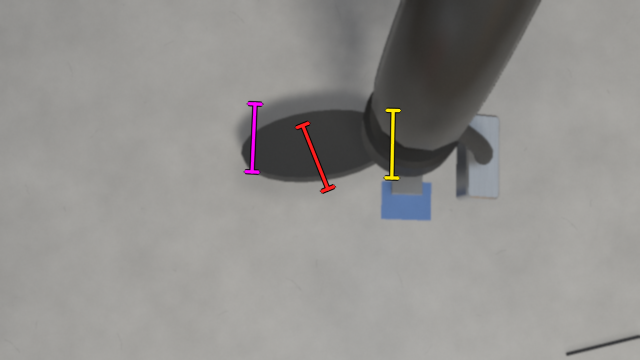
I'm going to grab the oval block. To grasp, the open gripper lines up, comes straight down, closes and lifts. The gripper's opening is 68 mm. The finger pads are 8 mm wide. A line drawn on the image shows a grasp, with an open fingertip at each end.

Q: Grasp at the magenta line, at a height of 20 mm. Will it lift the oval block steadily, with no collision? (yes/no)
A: no
